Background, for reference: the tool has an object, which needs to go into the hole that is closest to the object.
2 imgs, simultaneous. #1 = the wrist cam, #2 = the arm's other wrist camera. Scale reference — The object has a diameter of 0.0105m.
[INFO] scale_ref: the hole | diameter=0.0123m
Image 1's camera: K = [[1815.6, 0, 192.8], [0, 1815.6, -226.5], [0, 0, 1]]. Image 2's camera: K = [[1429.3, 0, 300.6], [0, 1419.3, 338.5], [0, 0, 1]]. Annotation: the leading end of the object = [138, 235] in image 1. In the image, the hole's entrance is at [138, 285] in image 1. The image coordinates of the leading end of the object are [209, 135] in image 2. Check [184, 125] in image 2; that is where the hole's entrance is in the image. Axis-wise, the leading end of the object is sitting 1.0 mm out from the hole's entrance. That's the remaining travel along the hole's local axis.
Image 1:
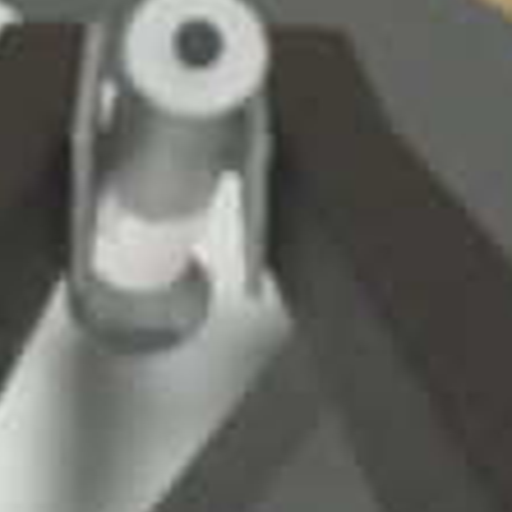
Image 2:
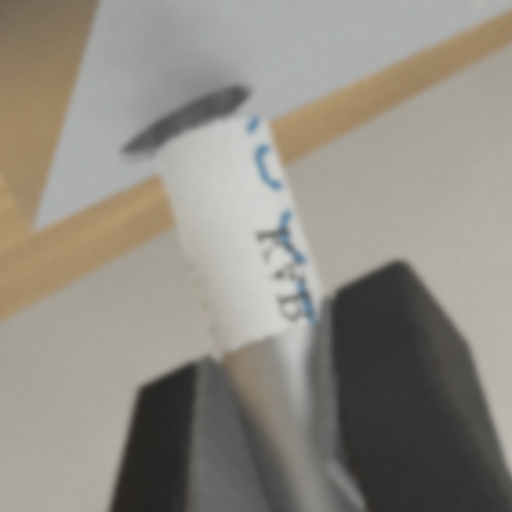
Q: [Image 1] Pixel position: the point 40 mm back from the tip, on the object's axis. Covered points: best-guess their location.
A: [190, 68]

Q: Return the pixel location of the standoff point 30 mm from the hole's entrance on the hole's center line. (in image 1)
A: [113, 133]

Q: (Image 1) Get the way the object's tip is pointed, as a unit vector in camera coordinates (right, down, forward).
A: [-0.12, 0.53, 0.84]

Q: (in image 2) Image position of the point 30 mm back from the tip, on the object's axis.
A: [311, 449]

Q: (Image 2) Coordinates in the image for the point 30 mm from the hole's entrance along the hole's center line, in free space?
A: [350, 423]

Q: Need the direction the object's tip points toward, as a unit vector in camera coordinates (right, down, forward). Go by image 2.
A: [-0.31, -0.95, 0.09]

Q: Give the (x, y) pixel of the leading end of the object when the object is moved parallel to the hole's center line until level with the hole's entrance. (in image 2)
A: [204, 125]

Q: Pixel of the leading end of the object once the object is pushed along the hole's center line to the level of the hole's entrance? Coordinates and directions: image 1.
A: [139, 240]

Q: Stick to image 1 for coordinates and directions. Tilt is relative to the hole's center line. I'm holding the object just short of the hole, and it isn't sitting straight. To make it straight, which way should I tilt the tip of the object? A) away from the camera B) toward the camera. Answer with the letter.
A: B

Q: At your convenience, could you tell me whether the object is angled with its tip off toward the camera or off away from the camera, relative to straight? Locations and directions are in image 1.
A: Away

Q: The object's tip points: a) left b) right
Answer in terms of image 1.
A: a

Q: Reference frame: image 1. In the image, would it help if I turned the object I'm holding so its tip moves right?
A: Yes

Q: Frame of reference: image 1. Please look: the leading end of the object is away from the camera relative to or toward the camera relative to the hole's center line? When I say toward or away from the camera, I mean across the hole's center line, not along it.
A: away

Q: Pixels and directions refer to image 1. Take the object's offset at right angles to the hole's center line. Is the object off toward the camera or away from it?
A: away
